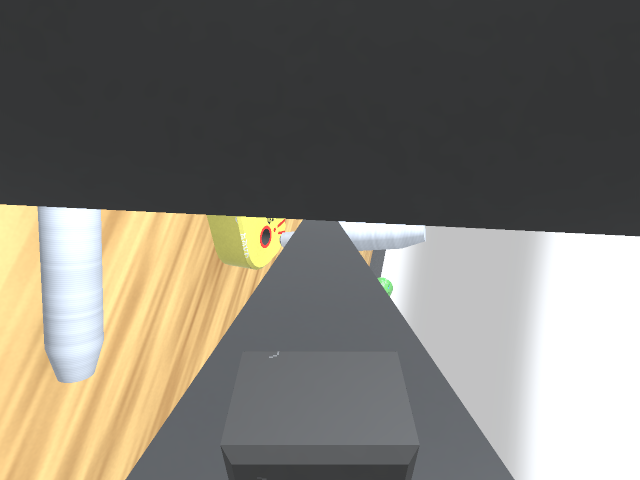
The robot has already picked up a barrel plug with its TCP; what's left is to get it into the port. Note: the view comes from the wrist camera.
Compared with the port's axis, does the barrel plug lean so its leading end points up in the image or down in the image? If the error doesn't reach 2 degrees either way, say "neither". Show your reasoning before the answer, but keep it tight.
Leading end at [282, 240]
30 mm back along its center line: [366, 234]
If it were straight, that would be at [366, 251]
The difference has a component of 17.3 px up in the image
At about 3.15 px/mm, that's 17.3 / 3.15 = 5.5 mm
Its tail end leans asin(5.5 / 30) = 11° that way, so its leading end points down in the image
Answer: Down

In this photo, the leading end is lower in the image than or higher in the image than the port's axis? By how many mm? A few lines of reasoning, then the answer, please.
Leading end at [282, 240], port at [265, 236]
Gap along the axis ≈ 7.0 mm
Pushed straight in, it lands at [264, 238]
Its miss has a component of 1.3 px down in the image
Scale that way ≈ 2.82 px/mm
Offset = 1.3 / 2.82 = 0.5 mm
Answer: Lower, 0.5 mm

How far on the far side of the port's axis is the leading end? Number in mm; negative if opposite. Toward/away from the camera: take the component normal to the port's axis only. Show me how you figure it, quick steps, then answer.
Leading end at [282, 240], port at [265, 236]
Gap along the axis ≈ 7.0 mm
Pushed straight in, it lands at [264, 238]
Its miss has a component of 1.1 px towards the camera
Scale that way ≈ 1.41 px/mm
Offset = 1.1 / 1.41 = 0.8 mm
Answer: -0.8

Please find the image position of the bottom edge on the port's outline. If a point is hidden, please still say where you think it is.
[264, 245]

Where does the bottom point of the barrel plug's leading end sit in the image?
[282, 245]

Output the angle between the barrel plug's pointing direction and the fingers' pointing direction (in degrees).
74 degrees
